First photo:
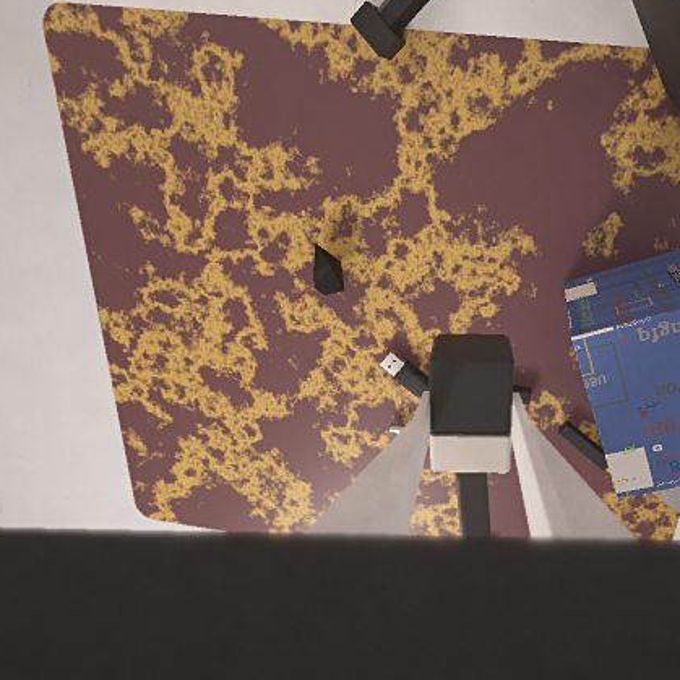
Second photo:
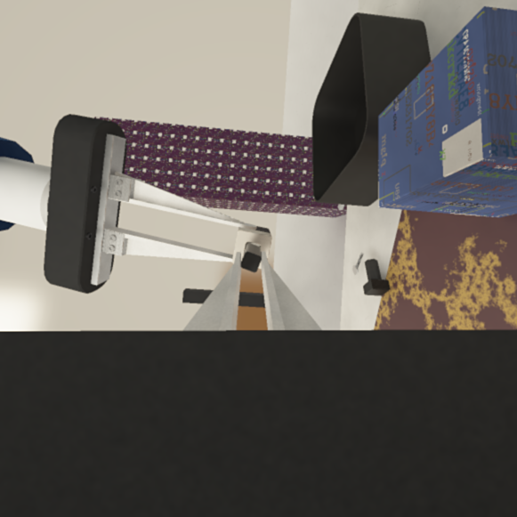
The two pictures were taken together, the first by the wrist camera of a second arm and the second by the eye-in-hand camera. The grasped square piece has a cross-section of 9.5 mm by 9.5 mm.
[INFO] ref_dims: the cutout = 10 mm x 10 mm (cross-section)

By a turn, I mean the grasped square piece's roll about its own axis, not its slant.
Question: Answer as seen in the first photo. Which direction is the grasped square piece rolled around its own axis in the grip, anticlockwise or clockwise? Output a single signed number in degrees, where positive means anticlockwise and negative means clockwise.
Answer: +22
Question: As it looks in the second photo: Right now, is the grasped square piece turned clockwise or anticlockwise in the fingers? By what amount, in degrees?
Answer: 22° clockwise
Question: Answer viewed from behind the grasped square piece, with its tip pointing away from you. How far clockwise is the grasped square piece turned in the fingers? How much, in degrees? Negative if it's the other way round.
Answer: +22
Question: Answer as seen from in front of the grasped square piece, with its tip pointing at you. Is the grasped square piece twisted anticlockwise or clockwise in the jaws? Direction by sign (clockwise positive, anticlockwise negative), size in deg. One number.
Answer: -22
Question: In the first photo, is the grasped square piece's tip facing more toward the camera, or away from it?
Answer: Toward
